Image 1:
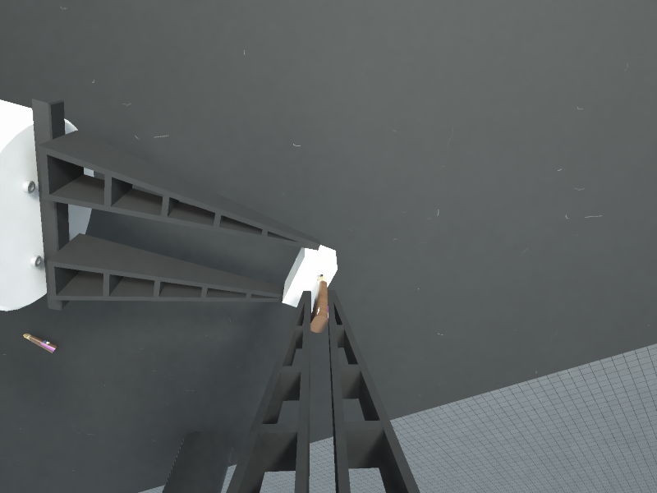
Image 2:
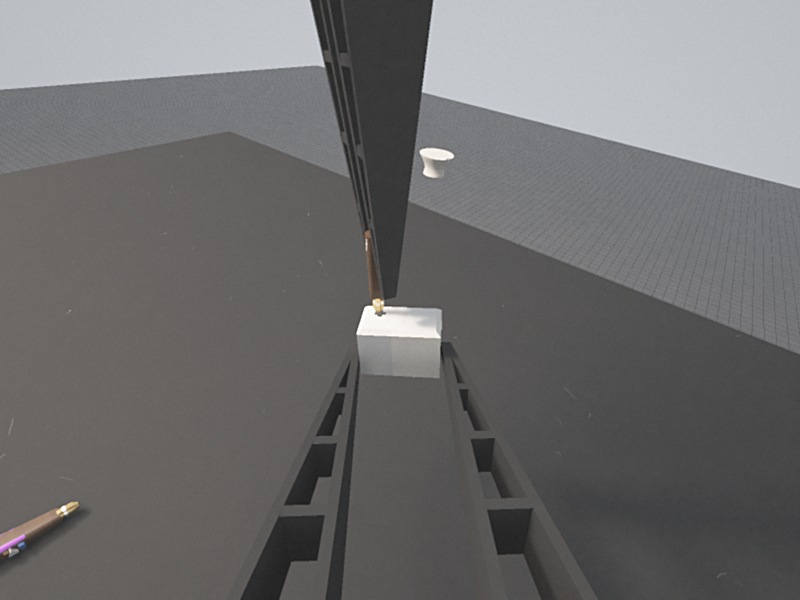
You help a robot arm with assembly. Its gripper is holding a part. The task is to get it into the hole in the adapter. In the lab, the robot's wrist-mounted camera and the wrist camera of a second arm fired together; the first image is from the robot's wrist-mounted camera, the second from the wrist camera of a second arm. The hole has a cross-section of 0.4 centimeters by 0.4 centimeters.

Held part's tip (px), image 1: (322,277)
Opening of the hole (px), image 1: (320,277)
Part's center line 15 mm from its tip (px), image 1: (320,299)
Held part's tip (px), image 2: (378,311)
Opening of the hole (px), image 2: (380,313)
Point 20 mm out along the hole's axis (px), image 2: (376,261)
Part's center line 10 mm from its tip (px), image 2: (378,287)
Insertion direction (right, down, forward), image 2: [0.03, 0.84, 0.54]
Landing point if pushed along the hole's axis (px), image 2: (378,311)
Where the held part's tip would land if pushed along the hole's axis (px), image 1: (322,277)
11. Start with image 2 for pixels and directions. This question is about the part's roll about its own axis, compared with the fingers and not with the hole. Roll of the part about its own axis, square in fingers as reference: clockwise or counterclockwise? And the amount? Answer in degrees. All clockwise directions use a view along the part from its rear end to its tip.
Hard to tell from this view: probably between 33° clockwise and 2° clockwise. A closer look or another angle would help.
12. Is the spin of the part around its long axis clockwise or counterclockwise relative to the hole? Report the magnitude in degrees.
Can't tell exactly from this view: somewhere between 17° clockwise and 14° counterclockwise. A closer look or another angle would help.
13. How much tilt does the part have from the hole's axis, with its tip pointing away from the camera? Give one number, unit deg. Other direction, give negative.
3
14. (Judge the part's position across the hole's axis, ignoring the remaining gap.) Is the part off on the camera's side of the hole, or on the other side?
the other side
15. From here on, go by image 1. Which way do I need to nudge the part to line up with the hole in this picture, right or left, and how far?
Left, 1.1 mm
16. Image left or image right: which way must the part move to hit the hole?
Image left
